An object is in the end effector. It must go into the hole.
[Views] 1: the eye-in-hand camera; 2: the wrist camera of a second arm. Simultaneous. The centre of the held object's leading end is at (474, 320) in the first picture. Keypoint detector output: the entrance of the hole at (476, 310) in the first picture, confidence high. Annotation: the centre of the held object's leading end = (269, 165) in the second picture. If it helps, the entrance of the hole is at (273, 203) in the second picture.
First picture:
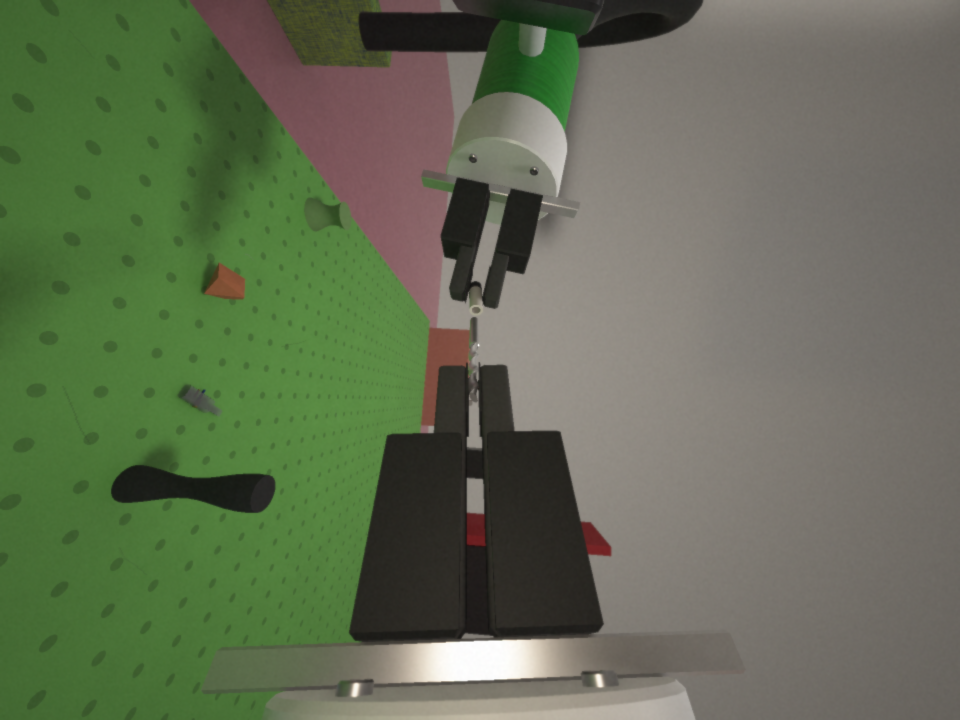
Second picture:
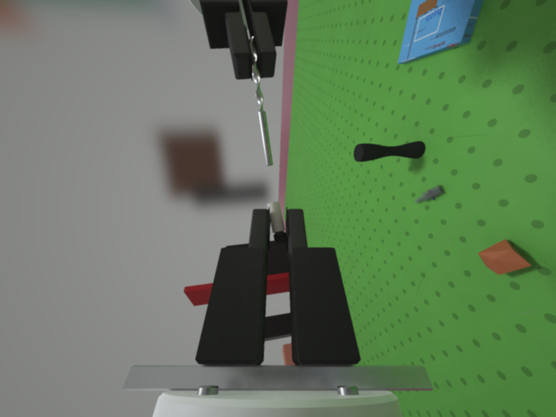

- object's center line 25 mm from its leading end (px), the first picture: (474, 342)
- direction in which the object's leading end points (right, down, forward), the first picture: [-0.01, -0.47, 0.88]
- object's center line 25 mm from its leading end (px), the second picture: (262, 119)
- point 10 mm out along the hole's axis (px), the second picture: (269, 187)
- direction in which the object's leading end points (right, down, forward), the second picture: [0.14, 0.98, 0.15]
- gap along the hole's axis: 20 mm
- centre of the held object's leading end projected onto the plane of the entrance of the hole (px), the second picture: (276, 199)
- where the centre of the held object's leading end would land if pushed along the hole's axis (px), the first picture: (473, 296)
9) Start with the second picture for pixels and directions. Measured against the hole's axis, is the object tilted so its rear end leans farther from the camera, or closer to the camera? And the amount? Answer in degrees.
19° closer
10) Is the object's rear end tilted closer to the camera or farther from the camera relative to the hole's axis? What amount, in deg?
19° closer
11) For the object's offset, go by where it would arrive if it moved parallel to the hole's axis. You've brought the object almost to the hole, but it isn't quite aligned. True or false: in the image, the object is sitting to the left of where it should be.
False
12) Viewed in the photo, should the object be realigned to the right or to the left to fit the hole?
Left
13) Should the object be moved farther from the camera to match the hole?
Yes
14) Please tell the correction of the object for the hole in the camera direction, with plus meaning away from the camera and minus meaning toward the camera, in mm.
+9 mm
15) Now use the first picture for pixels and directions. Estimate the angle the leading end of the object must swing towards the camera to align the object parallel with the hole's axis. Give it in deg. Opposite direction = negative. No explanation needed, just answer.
19
